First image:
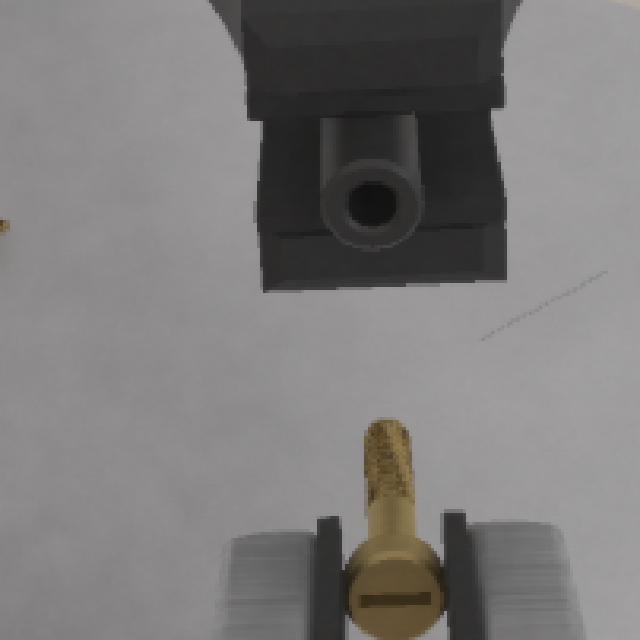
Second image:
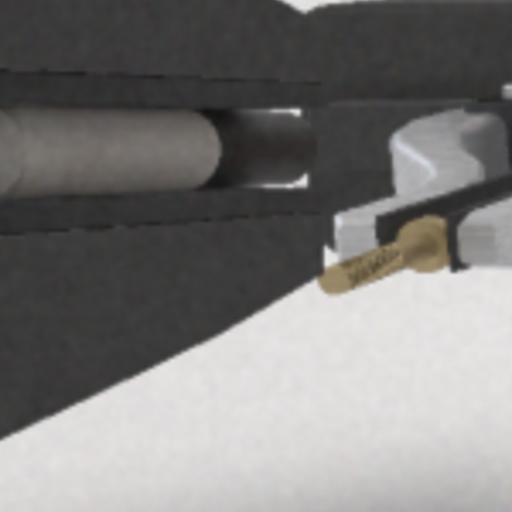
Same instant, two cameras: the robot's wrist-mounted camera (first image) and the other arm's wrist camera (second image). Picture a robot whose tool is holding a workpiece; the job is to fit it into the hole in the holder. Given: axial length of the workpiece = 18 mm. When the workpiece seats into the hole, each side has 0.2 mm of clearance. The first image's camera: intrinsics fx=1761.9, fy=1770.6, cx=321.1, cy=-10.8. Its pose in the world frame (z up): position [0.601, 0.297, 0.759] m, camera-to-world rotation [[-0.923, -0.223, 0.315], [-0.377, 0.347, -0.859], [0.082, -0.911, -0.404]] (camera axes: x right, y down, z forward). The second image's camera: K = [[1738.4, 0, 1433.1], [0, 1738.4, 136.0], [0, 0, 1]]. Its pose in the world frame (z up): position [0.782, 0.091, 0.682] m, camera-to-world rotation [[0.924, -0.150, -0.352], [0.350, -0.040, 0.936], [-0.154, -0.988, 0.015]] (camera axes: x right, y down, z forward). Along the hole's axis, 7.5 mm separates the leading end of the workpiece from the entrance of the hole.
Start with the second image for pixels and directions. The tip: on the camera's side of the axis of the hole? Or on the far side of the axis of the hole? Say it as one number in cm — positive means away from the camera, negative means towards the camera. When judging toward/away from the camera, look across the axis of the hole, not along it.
0.1

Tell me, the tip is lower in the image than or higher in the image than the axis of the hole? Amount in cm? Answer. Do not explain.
1.3 cm lower

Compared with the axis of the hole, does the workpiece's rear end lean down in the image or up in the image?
up

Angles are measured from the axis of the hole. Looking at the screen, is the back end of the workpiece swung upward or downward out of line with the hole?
upward
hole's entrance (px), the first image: (372, 207)
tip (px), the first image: (387, 437)
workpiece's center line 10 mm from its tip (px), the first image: (391, 522)
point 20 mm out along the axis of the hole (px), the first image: (380, 389)
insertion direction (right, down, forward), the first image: [0.01, -0.38, 0.92]
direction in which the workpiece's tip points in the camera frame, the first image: [0.01, -0.25, 0.97]
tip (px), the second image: (332, 281)
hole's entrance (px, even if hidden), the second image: (281, 148)
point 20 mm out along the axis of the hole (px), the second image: (407, 146)
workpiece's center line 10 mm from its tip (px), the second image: (392, 258)
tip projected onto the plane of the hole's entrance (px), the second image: (281, 288)
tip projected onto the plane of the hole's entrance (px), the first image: (384, 370)
